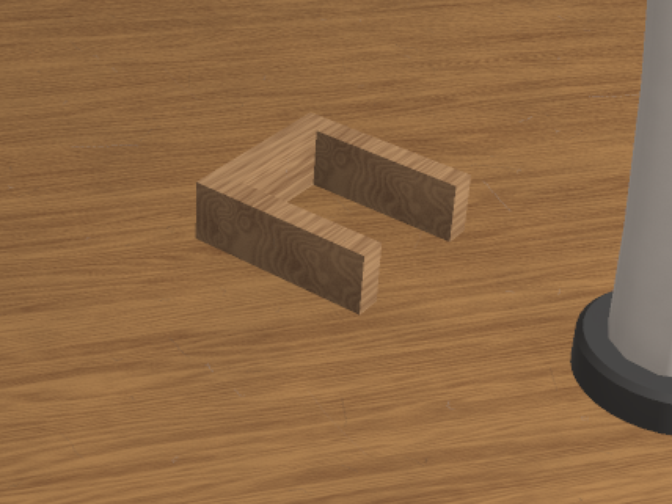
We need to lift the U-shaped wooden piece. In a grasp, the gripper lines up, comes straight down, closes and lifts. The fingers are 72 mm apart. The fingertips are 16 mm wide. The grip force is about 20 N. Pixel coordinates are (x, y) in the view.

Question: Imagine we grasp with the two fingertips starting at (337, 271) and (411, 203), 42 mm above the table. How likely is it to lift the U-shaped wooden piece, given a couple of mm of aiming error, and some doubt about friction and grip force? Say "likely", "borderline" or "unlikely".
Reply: unlikely
